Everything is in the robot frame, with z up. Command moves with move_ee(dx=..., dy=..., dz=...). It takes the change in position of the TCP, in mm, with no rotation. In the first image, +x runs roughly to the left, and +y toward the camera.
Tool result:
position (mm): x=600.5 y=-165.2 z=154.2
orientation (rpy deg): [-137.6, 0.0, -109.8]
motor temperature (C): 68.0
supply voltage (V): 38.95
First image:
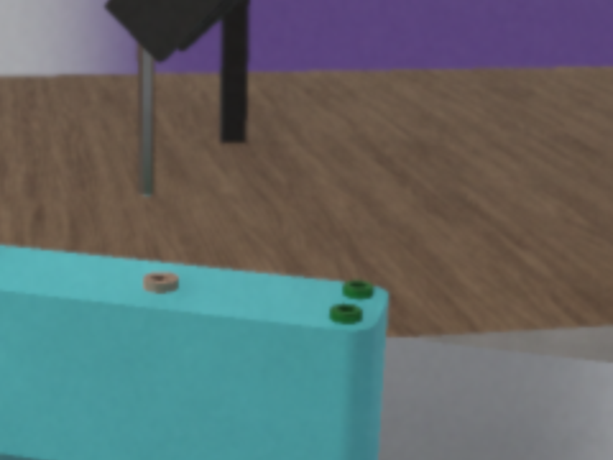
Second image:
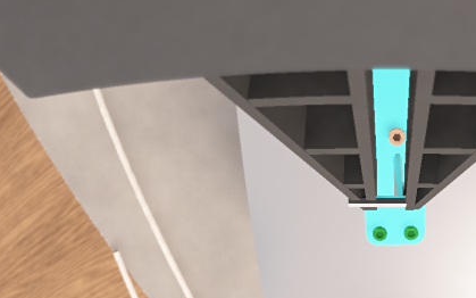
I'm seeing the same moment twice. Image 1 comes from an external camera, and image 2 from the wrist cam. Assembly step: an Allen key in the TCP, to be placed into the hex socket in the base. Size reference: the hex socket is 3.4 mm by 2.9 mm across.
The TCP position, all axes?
x=600.5 y=-165.2 z=154.2
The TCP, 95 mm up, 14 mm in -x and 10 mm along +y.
move_ee(dx=-14.0, dy=10.0, dz=95.0)
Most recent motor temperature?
68.0 C
